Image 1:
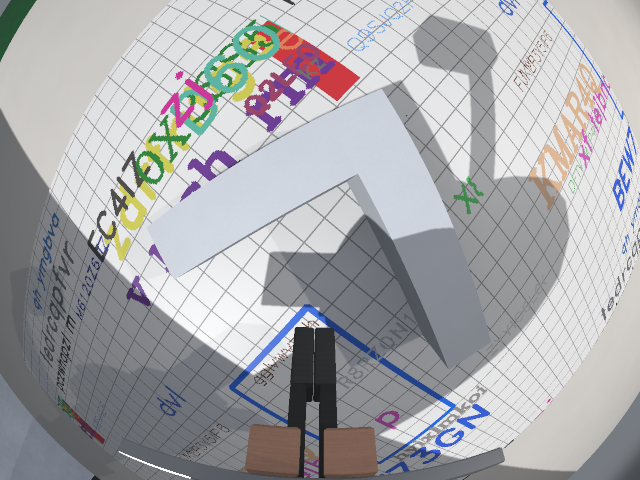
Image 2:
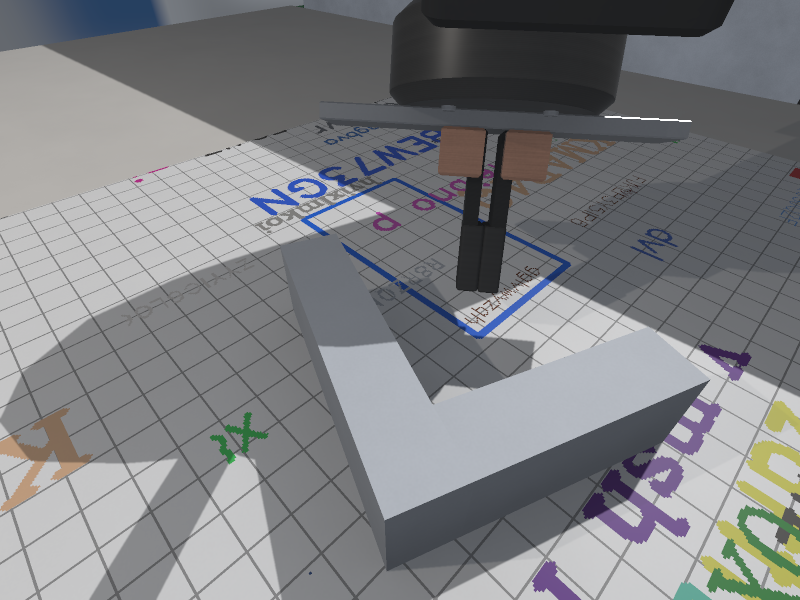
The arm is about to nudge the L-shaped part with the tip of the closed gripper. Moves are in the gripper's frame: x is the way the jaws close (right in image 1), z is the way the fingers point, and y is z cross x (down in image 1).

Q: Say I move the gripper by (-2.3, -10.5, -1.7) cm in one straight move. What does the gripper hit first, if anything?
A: Nothing

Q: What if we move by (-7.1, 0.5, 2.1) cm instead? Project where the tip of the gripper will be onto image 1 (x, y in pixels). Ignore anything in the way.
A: (184, 302)

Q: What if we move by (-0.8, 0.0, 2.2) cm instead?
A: (299, 303)
